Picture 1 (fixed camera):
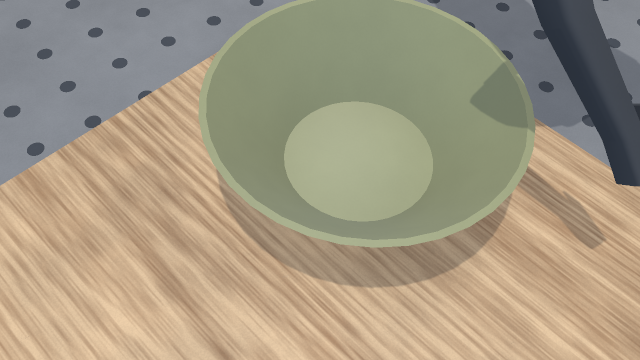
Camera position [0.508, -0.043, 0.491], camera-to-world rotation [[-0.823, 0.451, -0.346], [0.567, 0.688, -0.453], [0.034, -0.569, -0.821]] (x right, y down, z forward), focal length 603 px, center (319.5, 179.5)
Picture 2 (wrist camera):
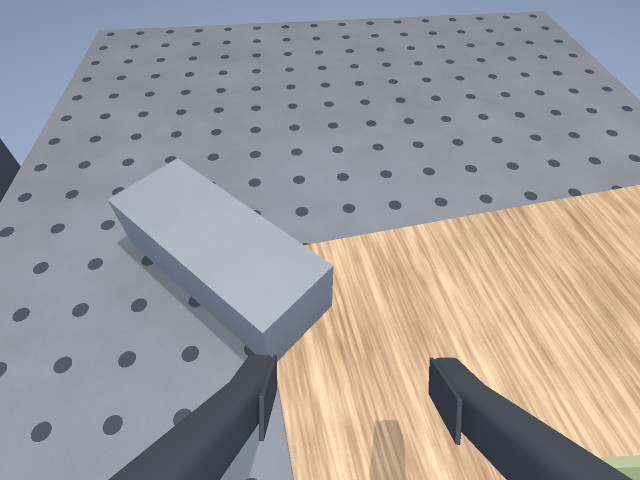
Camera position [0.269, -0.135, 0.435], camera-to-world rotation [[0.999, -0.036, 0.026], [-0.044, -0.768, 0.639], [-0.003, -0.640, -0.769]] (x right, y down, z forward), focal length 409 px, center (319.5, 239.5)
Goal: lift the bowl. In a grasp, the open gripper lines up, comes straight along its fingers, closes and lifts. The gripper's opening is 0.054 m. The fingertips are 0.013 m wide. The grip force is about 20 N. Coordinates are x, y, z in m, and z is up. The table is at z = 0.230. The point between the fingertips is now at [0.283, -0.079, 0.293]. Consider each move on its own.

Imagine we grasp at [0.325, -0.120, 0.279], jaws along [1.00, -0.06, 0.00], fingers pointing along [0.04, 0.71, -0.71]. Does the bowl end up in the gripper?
No.

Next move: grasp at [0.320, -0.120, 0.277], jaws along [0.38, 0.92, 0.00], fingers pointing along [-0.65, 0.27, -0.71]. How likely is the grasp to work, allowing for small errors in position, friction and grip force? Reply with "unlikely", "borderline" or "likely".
unlikely
